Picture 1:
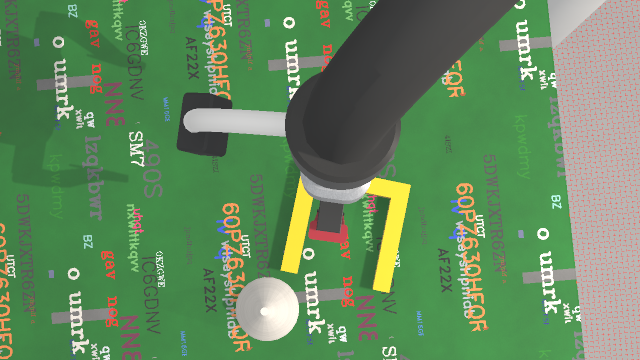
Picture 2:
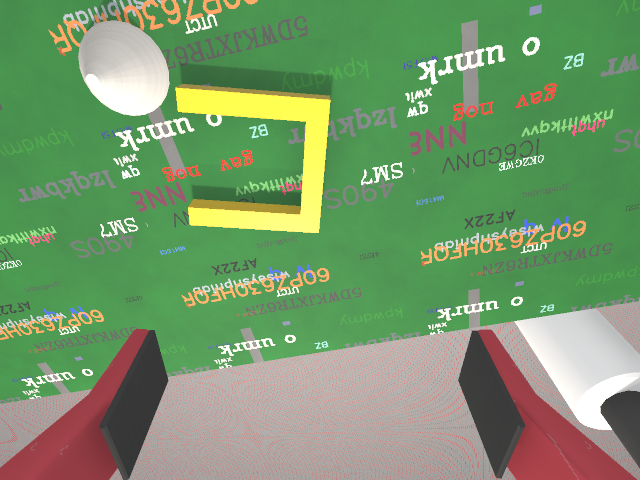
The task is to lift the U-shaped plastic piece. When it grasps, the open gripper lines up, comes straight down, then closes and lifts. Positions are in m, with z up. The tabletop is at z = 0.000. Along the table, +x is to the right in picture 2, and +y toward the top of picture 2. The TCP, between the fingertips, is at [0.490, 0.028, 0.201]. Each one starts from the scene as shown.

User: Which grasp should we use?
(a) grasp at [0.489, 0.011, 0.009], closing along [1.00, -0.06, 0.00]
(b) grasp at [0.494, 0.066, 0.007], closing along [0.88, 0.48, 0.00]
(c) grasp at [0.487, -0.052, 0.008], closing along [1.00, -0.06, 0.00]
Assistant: (a)

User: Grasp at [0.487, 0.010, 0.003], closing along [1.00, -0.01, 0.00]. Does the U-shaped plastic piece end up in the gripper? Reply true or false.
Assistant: true

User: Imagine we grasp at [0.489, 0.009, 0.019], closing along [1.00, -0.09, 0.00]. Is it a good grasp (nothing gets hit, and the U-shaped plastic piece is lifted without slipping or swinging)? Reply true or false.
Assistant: false

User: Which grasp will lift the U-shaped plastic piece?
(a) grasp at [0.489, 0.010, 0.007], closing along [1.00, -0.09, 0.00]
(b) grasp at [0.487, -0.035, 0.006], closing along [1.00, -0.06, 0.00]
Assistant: (a)
